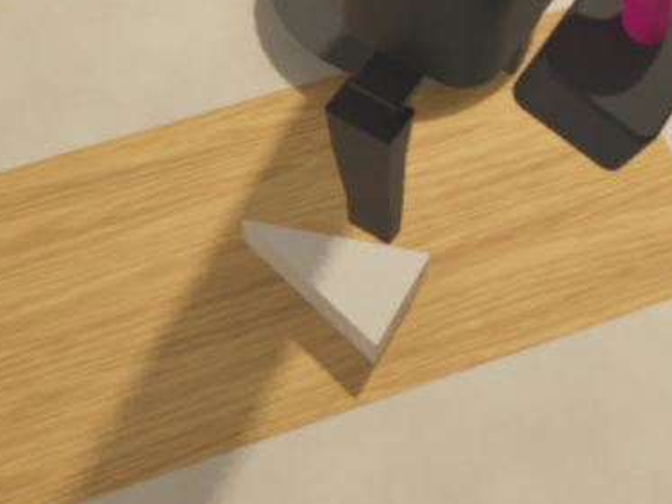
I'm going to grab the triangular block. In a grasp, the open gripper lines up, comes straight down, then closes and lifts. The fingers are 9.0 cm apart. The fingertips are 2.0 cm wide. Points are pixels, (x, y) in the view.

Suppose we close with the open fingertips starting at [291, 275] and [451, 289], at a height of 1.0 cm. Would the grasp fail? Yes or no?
Yes
